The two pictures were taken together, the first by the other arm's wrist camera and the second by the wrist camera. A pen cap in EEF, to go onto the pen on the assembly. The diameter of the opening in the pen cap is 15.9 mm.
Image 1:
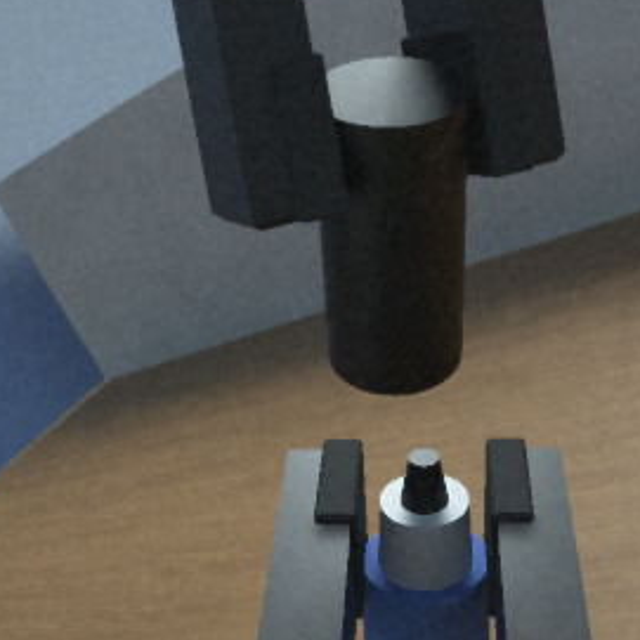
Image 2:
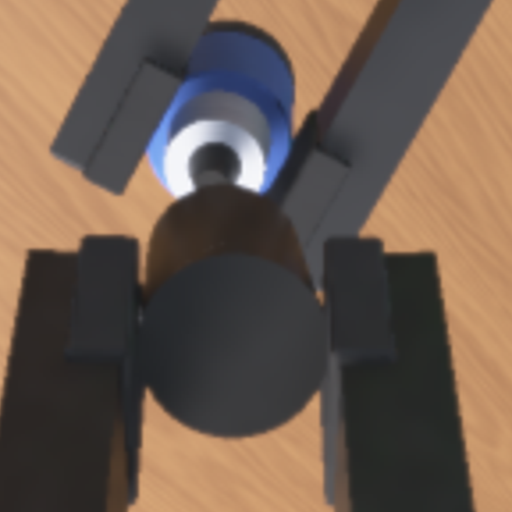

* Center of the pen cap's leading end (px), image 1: (395, 352)
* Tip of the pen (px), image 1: (423, 457)
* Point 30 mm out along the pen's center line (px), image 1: (421, 275)
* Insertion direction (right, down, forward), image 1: [0.00, 0.89, 0.45]
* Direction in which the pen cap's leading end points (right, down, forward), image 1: [-0.01, 0.80, 0.60]
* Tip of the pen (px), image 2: (211, 186)
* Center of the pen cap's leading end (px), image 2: (223, 258)
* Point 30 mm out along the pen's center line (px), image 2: (197, 270)
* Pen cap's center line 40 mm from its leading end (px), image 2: (233, 344)
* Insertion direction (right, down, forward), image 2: [0.01, -0.20, 0.98]
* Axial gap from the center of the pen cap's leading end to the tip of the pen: 16.8 mm
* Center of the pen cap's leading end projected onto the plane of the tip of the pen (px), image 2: (229, 212)
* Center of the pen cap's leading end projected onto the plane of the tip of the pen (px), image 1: (398, 449)

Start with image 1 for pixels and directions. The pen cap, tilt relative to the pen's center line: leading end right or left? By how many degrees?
0 degrees

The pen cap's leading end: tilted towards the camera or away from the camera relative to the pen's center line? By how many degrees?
Away, 10 degrees

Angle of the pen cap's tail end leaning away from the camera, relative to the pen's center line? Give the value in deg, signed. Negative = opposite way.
-10

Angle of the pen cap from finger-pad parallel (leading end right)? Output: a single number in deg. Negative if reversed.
2

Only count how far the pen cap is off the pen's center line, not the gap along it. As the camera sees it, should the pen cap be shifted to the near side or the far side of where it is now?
the near side

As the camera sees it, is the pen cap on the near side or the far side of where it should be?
the far side

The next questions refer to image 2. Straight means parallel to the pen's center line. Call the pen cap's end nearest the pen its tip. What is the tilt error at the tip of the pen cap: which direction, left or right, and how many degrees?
Left, 3°

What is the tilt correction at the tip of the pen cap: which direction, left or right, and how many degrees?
Right, 3°
